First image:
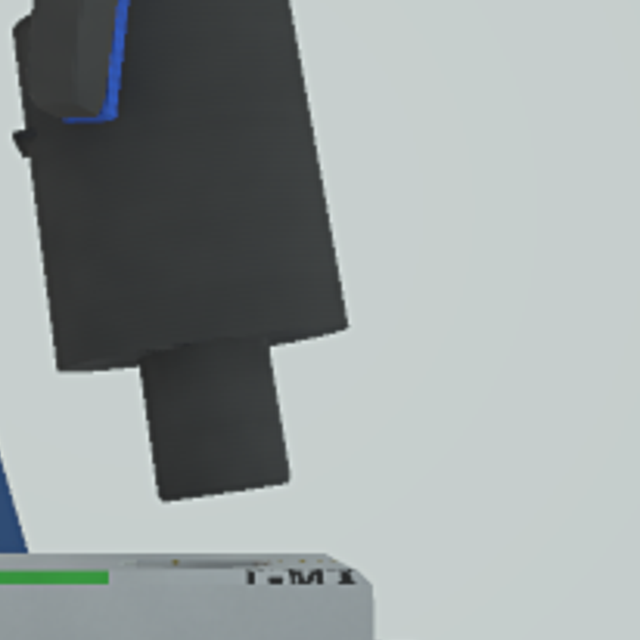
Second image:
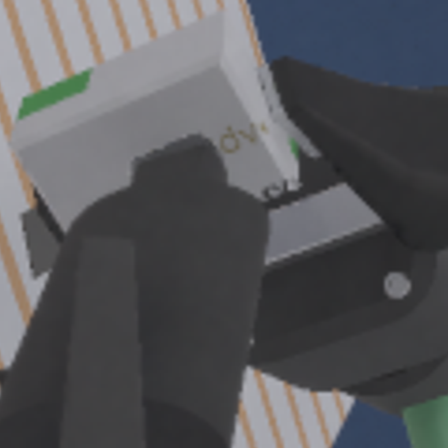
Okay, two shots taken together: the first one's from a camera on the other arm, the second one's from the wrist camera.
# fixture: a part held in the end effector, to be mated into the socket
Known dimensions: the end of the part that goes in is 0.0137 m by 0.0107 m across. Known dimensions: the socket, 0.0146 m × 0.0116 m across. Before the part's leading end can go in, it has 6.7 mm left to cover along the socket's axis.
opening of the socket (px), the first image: [196, 562]
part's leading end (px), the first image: [225, 492]
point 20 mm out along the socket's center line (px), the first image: [195, 359]
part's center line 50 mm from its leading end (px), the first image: [153, 32]
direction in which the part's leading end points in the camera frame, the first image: [0.15, 0.97, -0.21]
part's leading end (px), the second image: [183, 172]
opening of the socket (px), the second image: [175, 169]
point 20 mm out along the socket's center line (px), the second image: [168, 249]
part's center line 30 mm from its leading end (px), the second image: [140, 315]
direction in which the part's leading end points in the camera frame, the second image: [0.26, -0.43, 0.86]
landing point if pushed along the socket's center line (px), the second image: [185, 148]
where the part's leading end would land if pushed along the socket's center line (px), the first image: [226, 560]
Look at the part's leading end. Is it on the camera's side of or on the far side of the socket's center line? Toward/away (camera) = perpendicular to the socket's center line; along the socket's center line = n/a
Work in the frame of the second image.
camera's side
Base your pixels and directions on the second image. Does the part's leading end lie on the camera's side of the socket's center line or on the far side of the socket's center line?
camera's side
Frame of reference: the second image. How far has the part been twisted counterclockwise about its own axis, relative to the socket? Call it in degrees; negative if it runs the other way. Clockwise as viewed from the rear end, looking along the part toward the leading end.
-2
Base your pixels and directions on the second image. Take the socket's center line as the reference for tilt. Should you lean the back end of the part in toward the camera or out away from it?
toward
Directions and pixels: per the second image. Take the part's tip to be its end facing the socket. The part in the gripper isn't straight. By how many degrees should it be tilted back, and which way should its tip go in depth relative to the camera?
4°, tip away from the camera
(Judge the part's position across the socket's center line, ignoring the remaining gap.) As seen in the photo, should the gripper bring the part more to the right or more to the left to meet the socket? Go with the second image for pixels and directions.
It should bring it more to the left.
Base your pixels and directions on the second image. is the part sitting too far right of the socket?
yes
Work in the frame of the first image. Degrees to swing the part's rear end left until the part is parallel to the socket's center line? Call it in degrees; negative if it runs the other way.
-8
